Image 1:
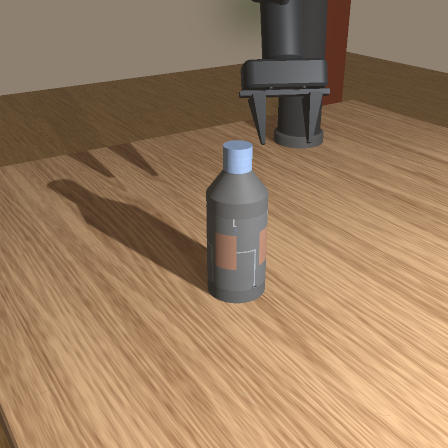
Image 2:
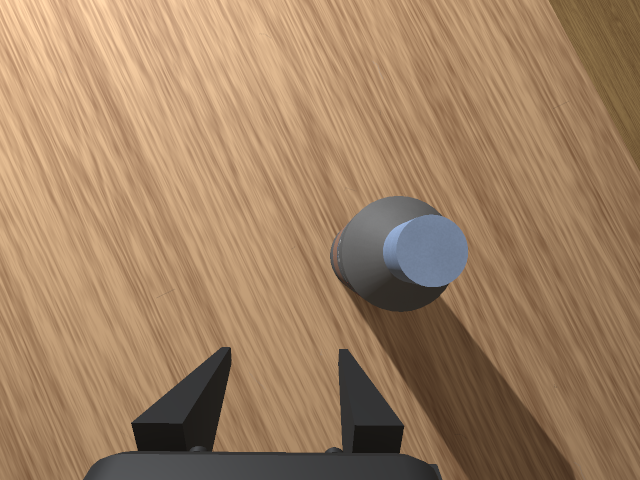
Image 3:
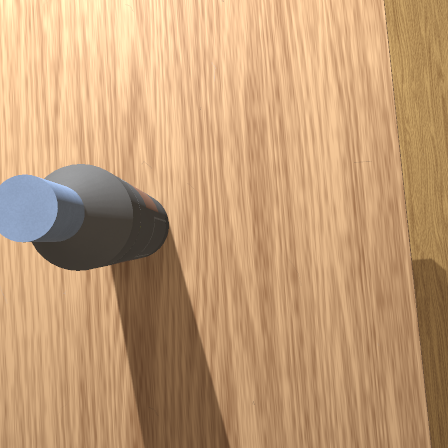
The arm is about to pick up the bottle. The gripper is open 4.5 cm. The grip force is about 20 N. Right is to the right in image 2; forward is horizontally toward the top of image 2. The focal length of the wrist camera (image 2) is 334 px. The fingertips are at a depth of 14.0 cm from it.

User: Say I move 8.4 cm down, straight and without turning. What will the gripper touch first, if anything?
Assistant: Nothing

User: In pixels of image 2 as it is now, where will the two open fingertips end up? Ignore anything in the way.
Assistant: [261, 318] and [328, 320]

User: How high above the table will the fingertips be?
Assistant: 5.9 cm

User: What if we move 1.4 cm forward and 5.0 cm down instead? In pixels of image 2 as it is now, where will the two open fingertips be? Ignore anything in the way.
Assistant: [252, 304] and [331, 306]

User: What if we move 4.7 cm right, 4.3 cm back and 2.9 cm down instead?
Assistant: [338, 425] and [427, 426]
